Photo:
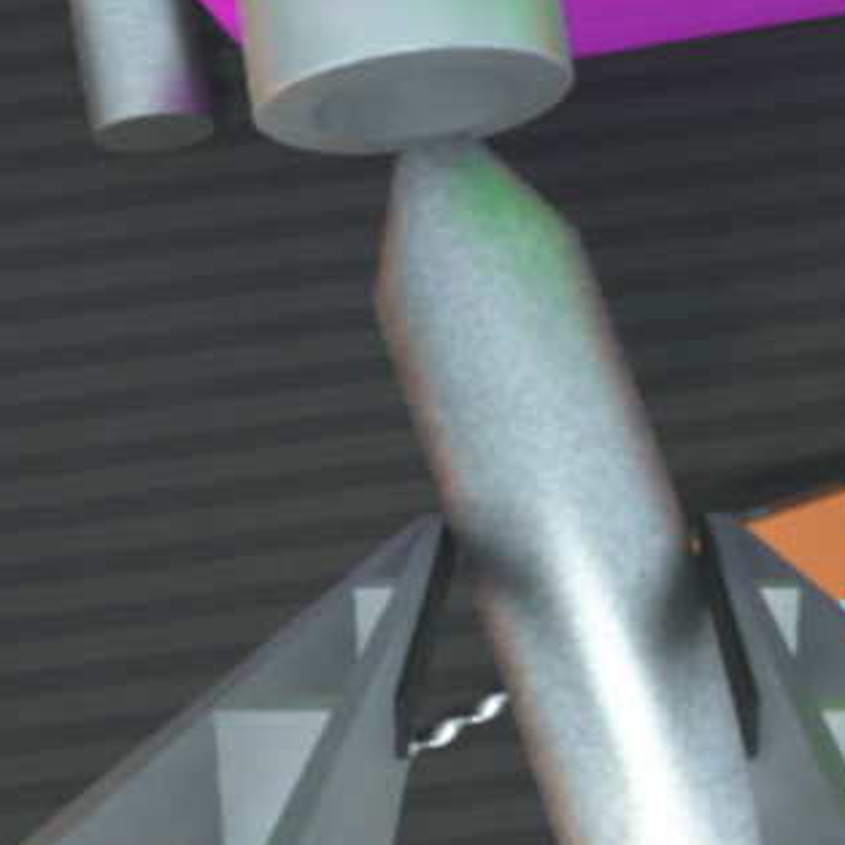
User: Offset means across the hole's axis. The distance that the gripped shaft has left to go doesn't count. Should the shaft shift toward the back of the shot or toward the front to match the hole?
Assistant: Toward the back

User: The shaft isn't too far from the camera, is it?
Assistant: No, it isn't.

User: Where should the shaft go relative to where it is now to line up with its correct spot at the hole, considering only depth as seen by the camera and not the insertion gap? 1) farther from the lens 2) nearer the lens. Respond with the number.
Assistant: 1

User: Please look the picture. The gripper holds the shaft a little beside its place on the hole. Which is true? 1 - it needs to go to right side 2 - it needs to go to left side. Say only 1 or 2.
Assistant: 2

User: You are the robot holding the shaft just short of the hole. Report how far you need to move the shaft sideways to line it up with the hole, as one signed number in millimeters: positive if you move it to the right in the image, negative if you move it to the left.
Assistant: -1 mm

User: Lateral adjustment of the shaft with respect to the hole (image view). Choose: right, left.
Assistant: Left

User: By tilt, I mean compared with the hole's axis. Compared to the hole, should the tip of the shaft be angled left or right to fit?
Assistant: Right.

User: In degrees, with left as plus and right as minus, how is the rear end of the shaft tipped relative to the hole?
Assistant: -10°

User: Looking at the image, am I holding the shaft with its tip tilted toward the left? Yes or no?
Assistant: Yes
